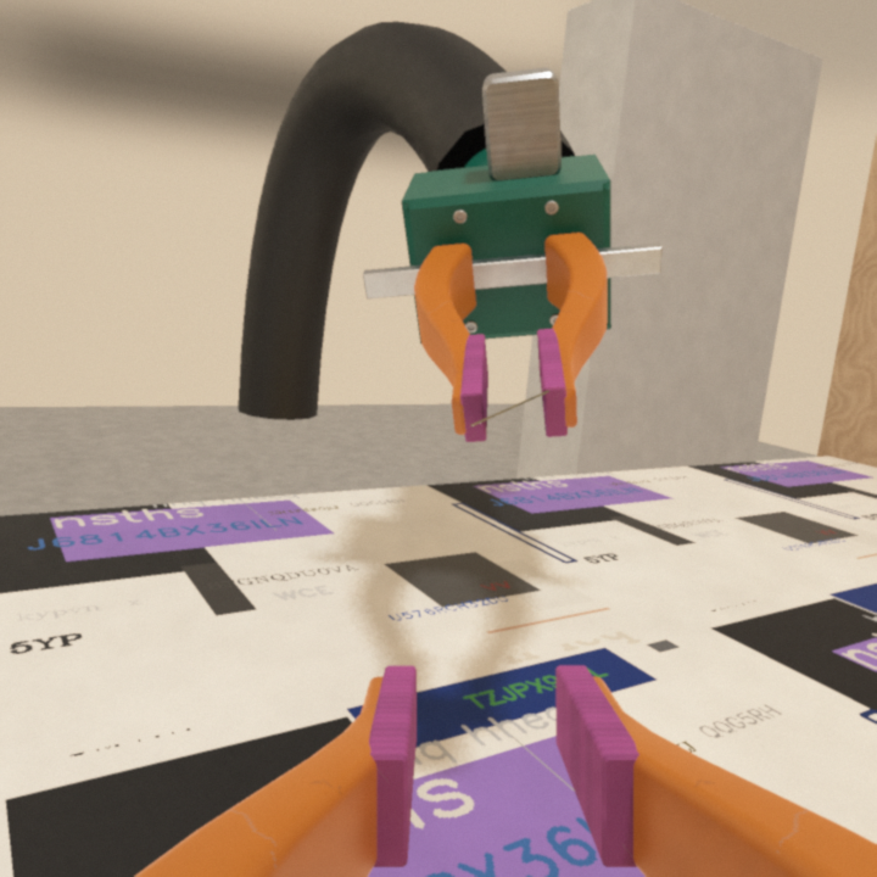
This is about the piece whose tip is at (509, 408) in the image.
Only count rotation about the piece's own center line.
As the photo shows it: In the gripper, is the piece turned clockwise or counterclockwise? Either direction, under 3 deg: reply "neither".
counterclockwise
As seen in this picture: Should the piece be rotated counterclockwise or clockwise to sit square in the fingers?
clockwise
